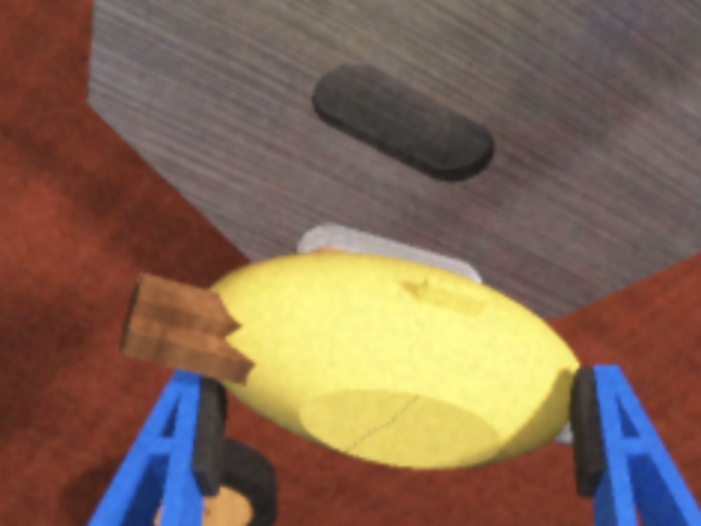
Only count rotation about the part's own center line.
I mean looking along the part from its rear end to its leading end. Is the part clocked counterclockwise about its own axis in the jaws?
No
